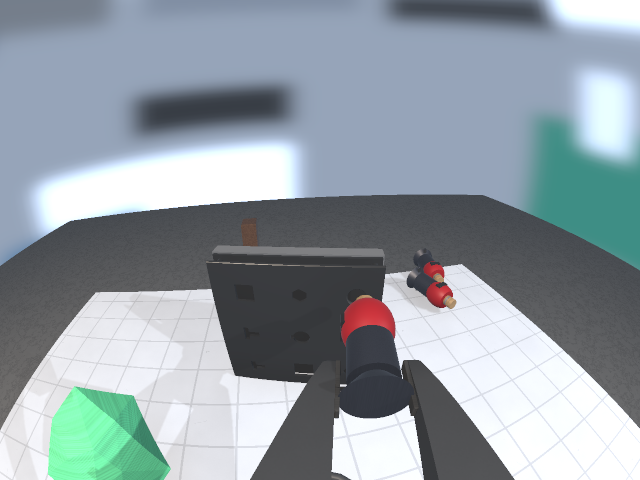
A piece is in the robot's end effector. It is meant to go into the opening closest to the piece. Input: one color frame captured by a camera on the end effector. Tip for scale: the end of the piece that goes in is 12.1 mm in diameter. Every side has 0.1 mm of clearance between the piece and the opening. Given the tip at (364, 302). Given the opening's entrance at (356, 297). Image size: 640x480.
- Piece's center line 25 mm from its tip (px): (368, 328)
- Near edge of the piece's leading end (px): (363, 294)
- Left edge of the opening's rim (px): (347, 298)
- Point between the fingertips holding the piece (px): (371, 364)
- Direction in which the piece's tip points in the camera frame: [0.07, -0.36, 0.93]
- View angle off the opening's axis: 34°
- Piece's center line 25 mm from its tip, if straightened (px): (368, 329)
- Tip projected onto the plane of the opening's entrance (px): (363, 292)
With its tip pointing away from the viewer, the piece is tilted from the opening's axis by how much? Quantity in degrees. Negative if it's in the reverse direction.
1
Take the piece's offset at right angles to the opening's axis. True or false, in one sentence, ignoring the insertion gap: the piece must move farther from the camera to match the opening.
True, it must move farther from the camera.
